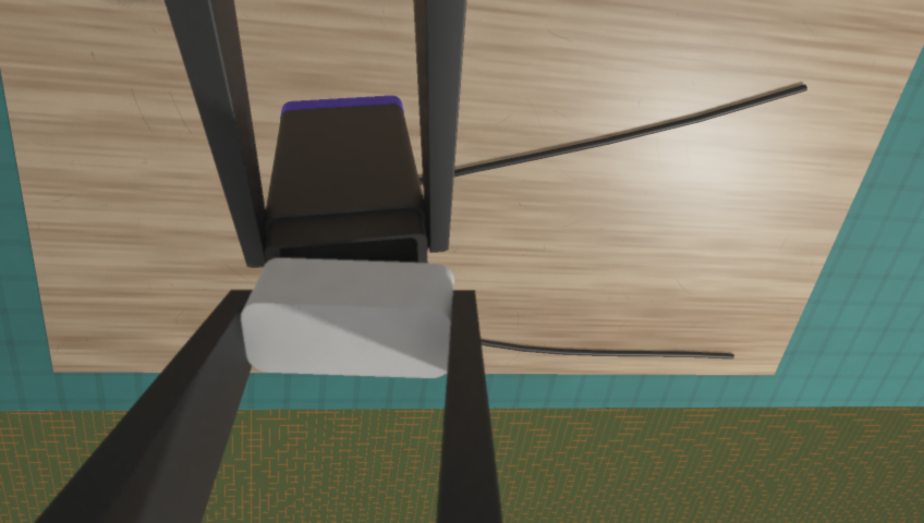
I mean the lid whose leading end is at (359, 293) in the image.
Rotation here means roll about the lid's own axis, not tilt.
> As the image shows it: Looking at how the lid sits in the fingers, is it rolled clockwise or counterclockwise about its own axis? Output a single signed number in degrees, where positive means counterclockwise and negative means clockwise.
-2

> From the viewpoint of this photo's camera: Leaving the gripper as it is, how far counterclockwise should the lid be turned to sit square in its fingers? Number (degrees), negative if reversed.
2
